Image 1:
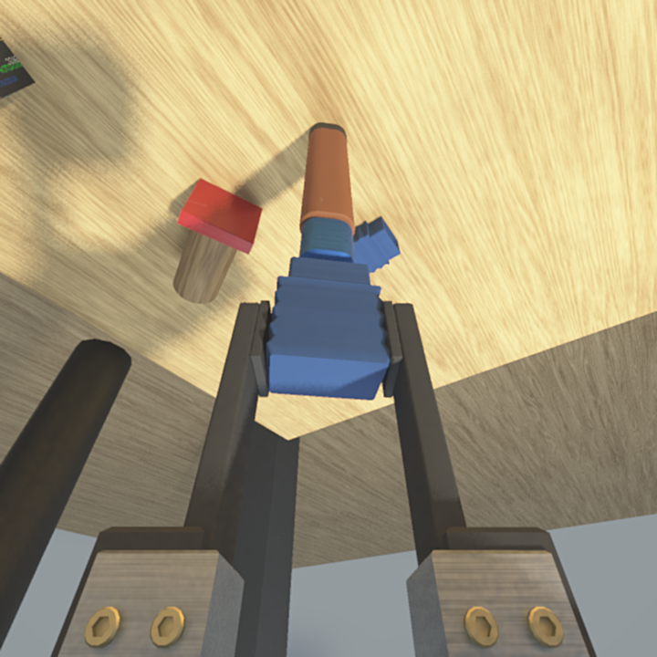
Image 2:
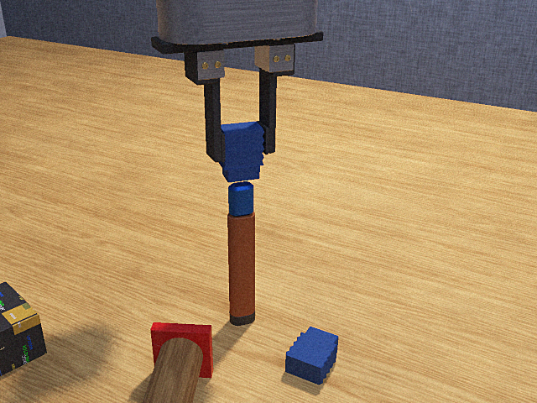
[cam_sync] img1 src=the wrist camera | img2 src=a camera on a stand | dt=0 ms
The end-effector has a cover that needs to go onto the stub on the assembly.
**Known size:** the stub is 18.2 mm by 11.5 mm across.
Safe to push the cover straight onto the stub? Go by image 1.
Yes. It's lined up and straight, so push it straight on.
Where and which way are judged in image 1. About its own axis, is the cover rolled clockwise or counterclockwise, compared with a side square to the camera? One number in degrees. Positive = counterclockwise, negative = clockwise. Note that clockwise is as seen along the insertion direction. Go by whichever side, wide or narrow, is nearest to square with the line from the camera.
-7
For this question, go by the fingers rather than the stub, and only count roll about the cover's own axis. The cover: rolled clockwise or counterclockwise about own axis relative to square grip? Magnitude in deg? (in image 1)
clockwise, 7 degrees
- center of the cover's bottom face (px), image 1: (326, 281)
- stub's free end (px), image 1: (326, 269)
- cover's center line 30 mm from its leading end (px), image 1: (326, 359)
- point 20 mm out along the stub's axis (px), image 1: (326, 313)
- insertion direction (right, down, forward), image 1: [0.00, -0.72, 0.69]
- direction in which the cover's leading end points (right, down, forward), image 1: [0.00, -0.72, 0.69]
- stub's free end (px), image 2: (241, 184)
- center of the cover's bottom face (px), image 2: (240, 176)
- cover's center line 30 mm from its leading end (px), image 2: (240, 135)
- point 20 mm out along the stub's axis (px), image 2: (240, 157)
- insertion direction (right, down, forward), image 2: [-0.01, 0.89, 0.45]
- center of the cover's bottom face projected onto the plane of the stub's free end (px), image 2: (241, 184)
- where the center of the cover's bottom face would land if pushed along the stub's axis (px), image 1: (326, 269)
